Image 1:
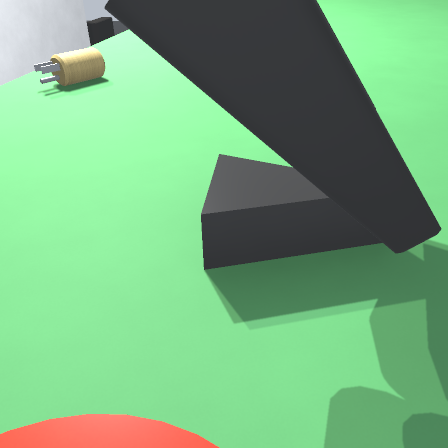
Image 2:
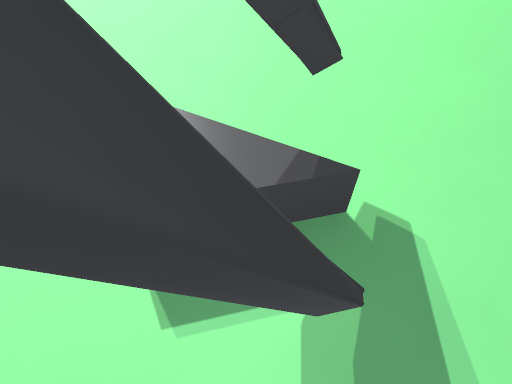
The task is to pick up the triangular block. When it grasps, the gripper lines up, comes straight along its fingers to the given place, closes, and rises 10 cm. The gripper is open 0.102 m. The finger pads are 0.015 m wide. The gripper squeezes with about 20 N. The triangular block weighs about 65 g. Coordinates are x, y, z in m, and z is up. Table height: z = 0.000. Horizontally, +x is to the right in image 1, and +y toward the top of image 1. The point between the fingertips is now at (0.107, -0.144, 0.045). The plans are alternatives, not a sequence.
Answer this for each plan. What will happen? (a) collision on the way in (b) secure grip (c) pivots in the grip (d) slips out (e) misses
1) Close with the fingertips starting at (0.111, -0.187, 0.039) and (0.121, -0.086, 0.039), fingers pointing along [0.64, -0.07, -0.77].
e
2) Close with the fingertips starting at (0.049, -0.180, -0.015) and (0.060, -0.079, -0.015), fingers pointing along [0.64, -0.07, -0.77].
a
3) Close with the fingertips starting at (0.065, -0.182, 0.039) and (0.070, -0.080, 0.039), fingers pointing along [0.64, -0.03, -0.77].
e
